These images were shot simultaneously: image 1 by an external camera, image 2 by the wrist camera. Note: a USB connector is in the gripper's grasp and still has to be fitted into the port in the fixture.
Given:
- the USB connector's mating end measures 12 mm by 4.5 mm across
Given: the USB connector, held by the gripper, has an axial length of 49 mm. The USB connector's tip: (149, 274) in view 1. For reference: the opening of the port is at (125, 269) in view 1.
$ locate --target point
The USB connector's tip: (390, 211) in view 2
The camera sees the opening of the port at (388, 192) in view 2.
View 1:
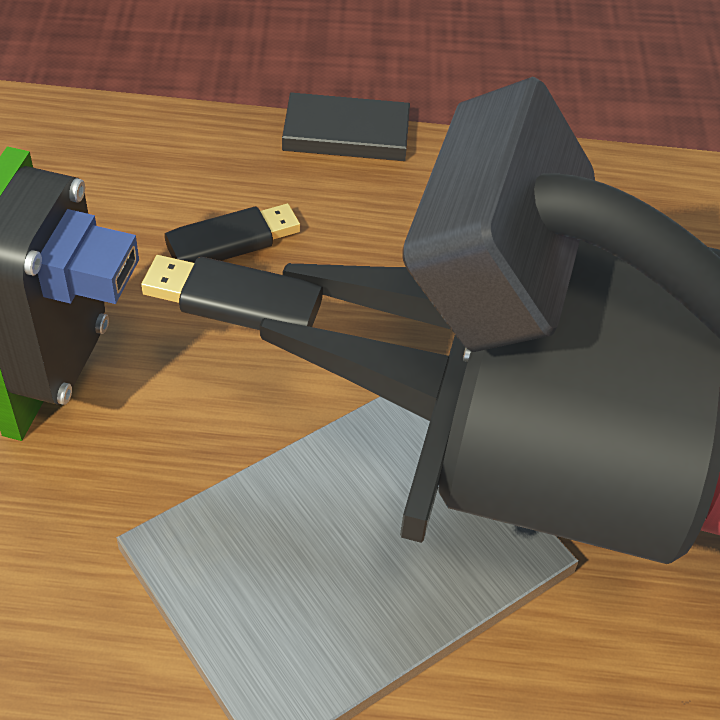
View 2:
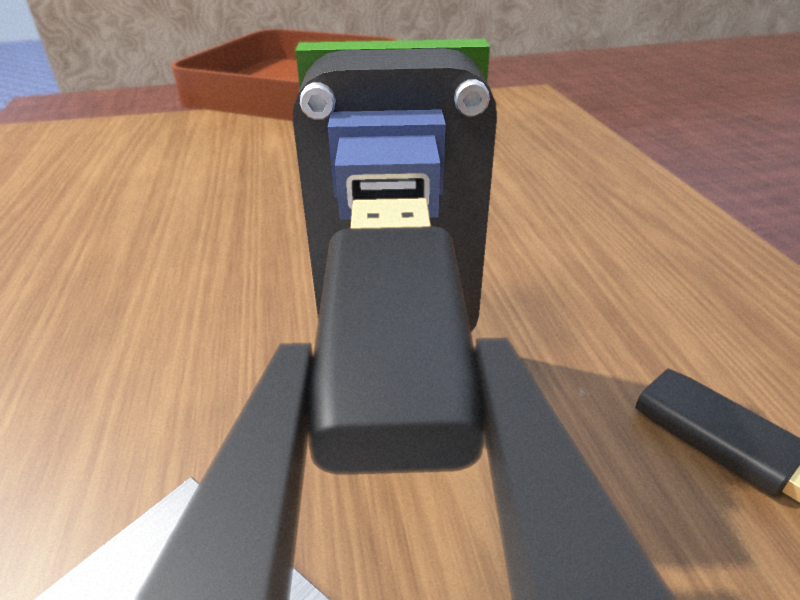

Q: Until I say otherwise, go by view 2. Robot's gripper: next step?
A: It's lined up and straight, so guide it straight in.
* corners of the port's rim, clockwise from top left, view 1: (133, 247), (135, 260), (118, 291), (116, 279)
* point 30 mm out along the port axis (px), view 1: (226, 293)
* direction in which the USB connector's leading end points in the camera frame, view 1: [-0.97, -0.23, 0.13]
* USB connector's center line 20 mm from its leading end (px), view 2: (392, 280)
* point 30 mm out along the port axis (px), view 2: (390, 293)
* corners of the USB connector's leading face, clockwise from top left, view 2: (352, 199), (426, 197), (426, 222), (354, 224)
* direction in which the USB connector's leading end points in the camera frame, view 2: [-0.03, -0.60, 0.80]
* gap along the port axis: 7.0 mm
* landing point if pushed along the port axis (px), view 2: (389, 192)
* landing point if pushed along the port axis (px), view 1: (126, 268)
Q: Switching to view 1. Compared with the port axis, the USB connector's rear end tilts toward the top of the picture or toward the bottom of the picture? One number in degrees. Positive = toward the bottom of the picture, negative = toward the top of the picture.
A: 0
